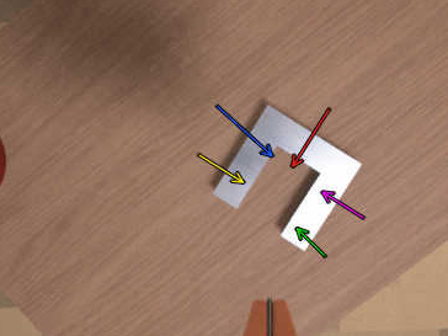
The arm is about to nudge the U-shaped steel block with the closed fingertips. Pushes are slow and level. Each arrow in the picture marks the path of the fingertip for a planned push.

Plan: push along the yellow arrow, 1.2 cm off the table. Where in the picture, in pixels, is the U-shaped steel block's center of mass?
[290, 171]

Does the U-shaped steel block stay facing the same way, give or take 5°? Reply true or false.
false
